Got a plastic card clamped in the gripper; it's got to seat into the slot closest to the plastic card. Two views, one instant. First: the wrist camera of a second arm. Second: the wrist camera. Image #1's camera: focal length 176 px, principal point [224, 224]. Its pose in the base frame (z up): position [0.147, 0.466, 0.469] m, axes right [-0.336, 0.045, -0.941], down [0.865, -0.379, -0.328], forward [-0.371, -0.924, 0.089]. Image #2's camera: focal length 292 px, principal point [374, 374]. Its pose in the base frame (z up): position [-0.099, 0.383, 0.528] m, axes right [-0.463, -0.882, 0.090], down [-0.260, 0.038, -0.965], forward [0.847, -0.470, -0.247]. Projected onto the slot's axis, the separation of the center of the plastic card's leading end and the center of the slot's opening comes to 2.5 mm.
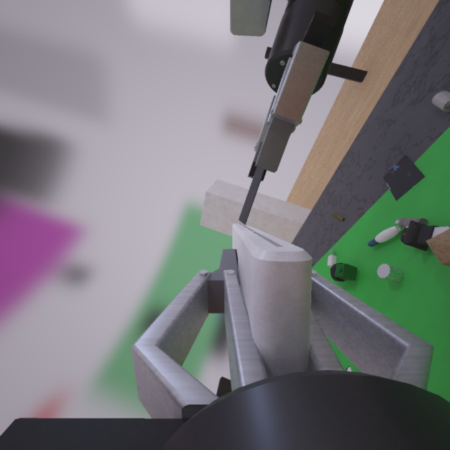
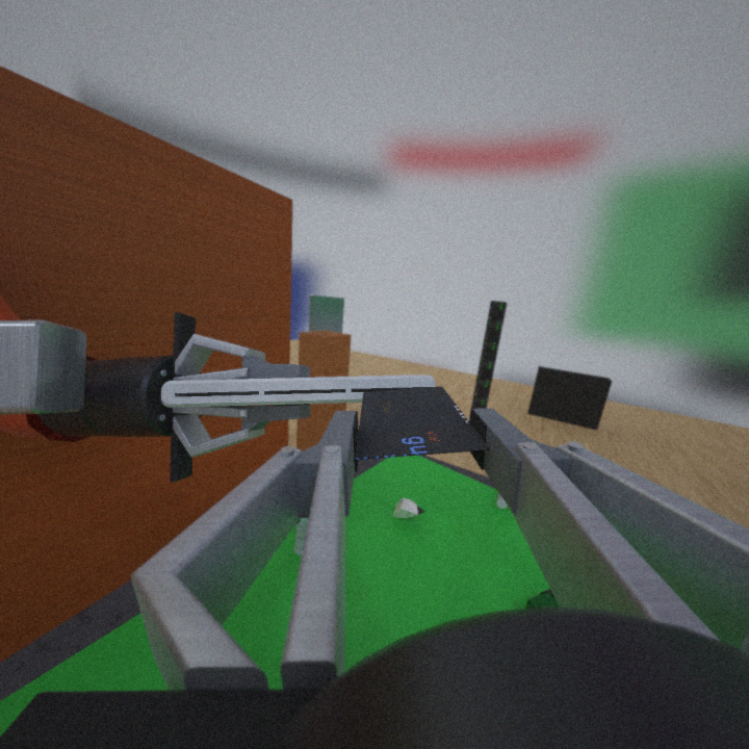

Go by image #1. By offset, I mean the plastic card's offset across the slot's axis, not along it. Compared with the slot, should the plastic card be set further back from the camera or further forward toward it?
Further forward
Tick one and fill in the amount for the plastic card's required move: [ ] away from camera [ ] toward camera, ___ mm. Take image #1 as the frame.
Toward camera, 7.6 mm
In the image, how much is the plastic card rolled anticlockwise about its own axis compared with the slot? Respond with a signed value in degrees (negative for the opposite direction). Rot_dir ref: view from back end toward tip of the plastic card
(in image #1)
4
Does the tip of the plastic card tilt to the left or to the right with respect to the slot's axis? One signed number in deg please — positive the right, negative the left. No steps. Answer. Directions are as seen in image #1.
-19
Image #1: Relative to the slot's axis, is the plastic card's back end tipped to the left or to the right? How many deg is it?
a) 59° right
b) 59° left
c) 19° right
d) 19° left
c
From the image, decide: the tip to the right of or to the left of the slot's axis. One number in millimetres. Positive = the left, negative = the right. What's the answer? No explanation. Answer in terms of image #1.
0.2
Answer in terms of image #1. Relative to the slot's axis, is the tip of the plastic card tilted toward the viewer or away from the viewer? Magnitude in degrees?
1° away
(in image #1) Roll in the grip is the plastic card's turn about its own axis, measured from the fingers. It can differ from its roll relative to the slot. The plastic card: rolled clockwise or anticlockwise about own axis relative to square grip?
Anticlockwise
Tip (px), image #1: [241, 222]
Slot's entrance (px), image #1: [241, 224]
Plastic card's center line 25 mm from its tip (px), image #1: [248, 202]
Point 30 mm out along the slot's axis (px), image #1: [241, 198]
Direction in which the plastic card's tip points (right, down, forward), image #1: [-0.32, 0.94, 0.10]
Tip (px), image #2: [402, 389]
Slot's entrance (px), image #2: [391, 389]
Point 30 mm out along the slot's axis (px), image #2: [396, 388]
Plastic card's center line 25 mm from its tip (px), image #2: [406, 402]
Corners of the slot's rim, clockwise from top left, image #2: [350, 388], [430, 386], [431, 390], [351, 392]
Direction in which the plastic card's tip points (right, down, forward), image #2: [0.00, -0.25, 0.97]
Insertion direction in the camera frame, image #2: [-0.04, 0.08, 1.00]
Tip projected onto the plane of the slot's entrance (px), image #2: [402, 389]
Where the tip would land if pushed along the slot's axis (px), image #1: [241, 224]
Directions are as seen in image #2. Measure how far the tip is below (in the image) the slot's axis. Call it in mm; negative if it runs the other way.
0.3
